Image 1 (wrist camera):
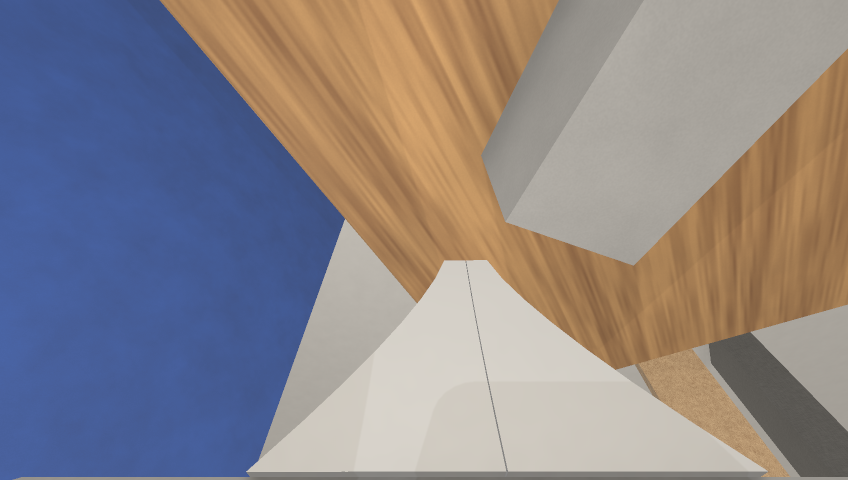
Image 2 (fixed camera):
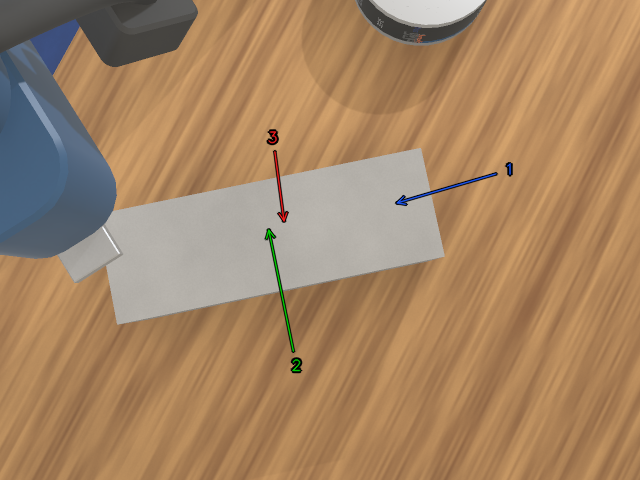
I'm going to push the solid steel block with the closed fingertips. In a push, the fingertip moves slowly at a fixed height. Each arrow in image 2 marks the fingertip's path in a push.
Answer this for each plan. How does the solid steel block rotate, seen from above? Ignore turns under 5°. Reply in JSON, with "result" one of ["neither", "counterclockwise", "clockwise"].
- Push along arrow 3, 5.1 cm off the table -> {"result": "clockwise"}
